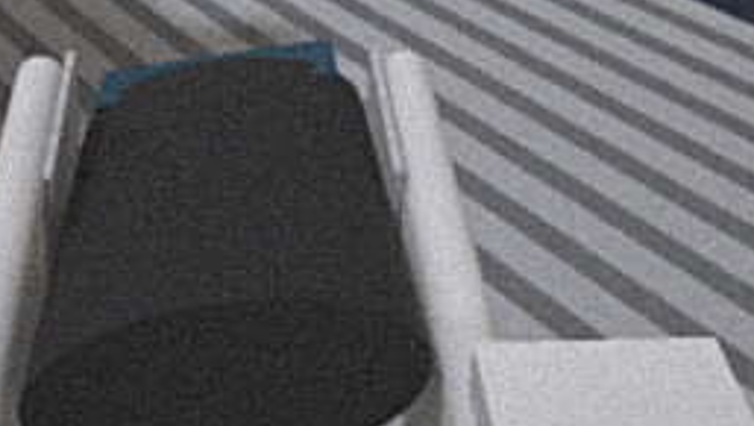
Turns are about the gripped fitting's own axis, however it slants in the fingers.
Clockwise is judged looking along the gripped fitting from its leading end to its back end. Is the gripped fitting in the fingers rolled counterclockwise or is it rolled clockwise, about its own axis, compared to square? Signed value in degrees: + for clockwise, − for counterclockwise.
7.8
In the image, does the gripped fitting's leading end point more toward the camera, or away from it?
away
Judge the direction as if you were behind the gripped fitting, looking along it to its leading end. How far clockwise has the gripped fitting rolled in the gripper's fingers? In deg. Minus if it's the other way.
-7.8
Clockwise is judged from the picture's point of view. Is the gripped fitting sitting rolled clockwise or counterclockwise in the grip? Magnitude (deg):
counterclockwise, 7.8 degrees
